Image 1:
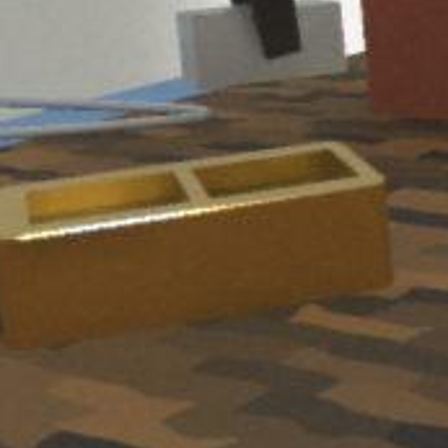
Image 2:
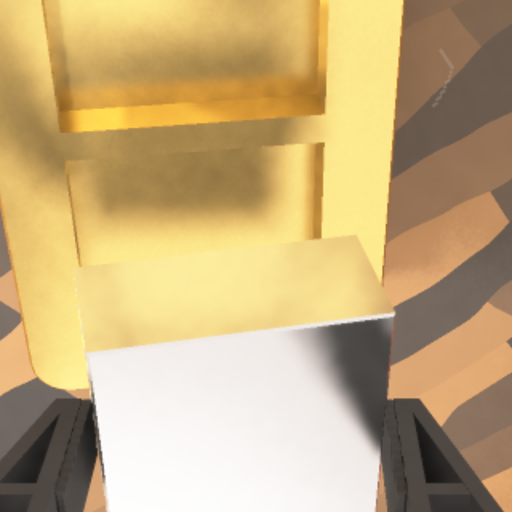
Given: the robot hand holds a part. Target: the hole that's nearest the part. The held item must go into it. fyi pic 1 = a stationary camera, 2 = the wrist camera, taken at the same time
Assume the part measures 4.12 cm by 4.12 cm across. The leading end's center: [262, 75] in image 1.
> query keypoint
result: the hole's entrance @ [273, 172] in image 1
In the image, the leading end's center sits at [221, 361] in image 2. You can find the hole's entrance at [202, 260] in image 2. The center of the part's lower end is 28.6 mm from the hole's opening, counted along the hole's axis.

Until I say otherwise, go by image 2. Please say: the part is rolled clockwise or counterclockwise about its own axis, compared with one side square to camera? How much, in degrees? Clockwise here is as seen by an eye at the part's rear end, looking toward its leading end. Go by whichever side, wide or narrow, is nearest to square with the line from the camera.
Clockwise, 11 degrees
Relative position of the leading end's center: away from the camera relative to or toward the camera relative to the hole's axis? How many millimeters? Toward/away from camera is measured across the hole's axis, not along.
Toward, 0.5 mm
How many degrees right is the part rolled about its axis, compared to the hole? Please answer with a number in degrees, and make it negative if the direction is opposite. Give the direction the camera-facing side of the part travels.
0
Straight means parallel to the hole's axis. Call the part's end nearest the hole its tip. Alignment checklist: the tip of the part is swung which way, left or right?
left
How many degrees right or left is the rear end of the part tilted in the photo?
4° right.
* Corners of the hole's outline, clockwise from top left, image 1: [190, 168], [329, 148], [361, 176], [210, 198]
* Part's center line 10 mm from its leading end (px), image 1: [259, 41]
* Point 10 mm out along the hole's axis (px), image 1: [270, 138]
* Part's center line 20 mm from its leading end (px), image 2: [246, 447]
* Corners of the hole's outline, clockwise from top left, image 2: [64, 161], [324, 142], [318, 344], [93, 365]
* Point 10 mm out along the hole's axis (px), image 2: [208, 294]
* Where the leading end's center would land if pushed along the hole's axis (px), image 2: [201, 258]
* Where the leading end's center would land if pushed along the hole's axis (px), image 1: [271, 172]
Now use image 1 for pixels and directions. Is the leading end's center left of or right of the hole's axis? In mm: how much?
Left, 0.5 mm
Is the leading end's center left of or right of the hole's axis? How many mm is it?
Left, 0.5 mm
